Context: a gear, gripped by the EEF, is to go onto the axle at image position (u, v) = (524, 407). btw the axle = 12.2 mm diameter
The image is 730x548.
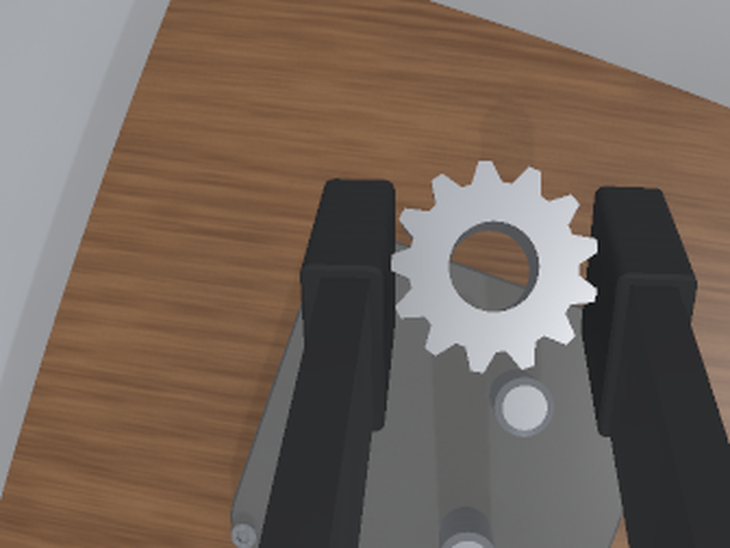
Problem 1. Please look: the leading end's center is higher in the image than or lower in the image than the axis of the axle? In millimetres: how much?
higher, 26.2 mm

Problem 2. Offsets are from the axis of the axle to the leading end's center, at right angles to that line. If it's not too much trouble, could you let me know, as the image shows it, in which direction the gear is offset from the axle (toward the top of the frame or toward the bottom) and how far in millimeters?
Toward the top of the frame, 26.2 mm

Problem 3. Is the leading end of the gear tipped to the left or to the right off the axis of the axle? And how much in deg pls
0°
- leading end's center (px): [488, 271]
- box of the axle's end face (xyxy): [502, 385, 547, 430]
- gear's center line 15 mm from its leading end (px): [493, 267]
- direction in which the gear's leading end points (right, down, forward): [0.04, 0.02, 1.00]
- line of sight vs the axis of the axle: 7°
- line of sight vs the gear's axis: 3°

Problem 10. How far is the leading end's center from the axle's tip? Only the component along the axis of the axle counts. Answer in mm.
Hard to tell when looking along the axis: roughly 38 to 60 mm. A look from the side would settle it.
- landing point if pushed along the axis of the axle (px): [480, 279]
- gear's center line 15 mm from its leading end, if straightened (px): [493, 267]
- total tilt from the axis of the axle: 0°
